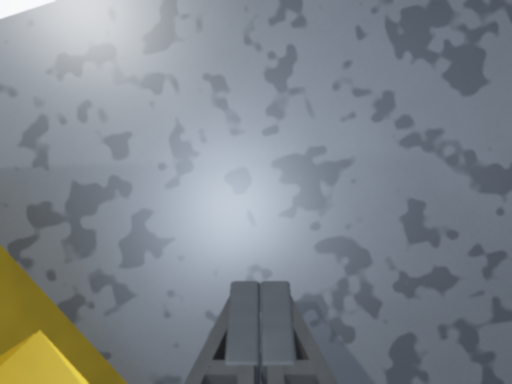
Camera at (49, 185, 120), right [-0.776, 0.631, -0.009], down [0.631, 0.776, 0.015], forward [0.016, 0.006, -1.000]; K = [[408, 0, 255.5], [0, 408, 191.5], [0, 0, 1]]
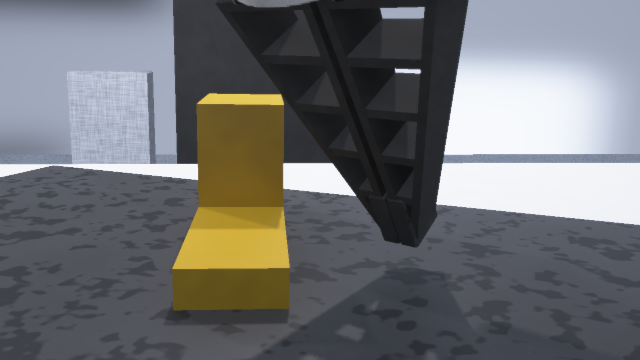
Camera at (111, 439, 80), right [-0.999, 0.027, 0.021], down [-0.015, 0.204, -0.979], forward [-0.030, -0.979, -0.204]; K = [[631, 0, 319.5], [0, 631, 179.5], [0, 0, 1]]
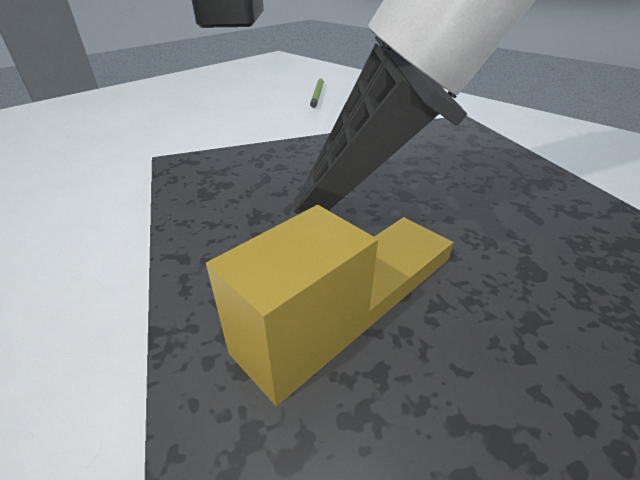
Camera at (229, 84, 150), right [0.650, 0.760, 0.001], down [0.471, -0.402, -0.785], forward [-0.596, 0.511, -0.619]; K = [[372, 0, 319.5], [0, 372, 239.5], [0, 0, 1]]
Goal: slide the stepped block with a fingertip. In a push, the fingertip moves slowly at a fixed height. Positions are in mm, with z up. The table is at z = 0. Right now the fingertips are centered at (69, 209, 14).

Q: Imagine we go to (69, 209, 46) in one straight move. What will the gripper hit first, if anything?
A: Nothing
